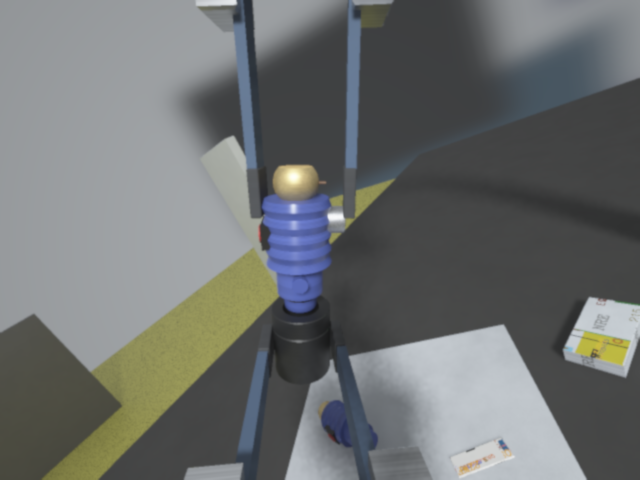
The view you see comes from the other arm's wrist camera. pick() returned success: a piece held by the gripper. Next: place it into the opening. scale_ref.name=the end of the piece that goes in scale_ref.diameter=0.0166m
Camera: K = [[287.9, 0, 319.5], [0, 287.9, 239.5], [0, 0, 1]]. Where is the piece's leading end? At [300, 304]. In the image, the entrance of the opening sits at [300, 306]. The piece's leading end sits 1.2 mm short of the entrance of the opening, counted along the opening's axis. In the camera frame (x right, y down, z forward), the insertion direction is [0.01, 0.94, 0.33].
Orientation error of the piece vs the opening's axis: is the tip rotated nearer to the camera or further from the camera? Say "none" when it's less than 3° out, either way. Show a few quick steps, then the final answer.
If it were straight, the piece would be seen about 58° from end-on
It's seen about 58° from end-on
Its back end leans 58 - 58 = 0°
Answer: none

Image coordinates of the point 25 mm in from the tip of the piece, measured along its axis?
[299, 260]

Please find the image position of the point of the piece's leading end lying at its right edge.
[315, 303]

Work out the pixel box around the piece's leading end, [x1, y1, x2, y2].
[285, 296, 315, 312]
